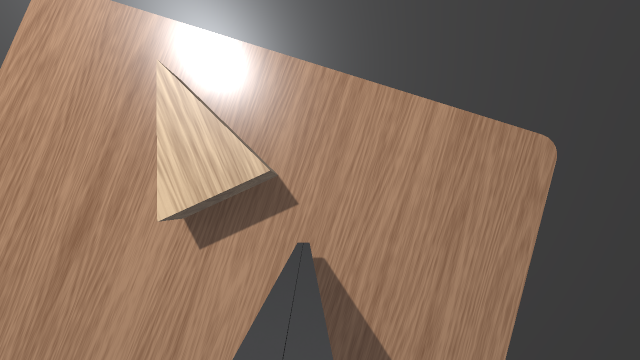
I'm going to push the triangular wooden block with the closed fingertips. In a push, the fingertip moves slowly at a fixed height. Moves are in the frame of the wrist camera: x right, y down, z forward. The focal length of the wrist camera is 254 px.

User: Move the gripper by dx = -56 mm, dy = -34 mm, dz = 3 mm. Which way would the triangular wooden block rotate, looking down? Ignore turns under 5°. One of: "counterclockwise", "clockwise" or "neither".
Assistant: clockwise

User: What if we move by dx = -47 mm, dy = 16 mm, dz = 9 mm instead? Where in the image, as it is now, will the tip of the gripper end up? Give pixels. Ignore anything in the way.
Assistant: [224, 277]
